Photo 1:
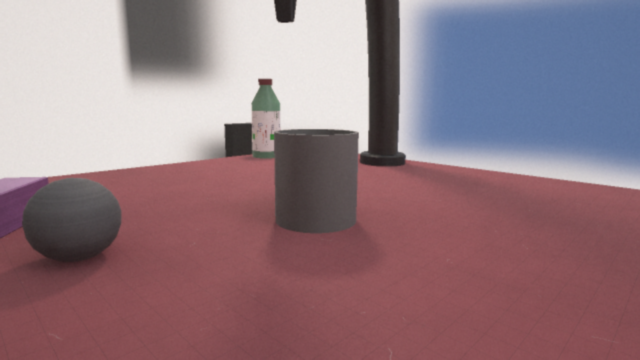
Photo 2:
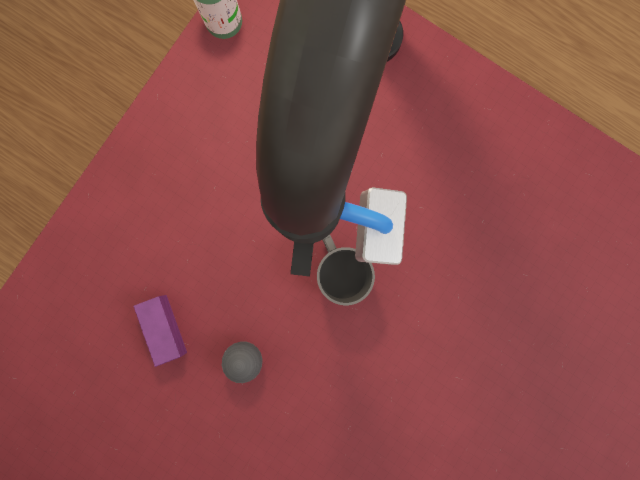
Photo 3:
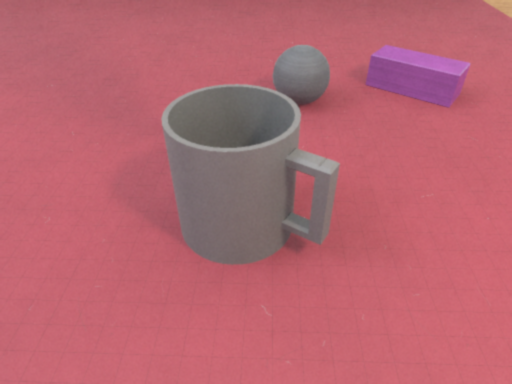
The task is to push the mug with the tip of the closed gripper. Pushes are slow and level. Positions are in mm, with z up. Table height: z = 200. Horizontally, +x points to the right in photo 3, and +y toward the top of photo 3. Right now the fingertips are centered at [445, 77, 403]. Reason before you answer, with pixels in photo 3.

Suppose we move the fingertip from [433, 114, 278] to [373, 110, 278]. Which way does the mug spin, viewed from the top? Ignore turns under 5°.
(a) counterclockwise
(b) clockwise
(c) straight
Center of mass: [242, 184]
Path: [335, 123] to [239, 127]
Looking along the push, its line passes 6 mm right of the center of mass.
Pushing on the right turns it counterclockwise.
Answer: a
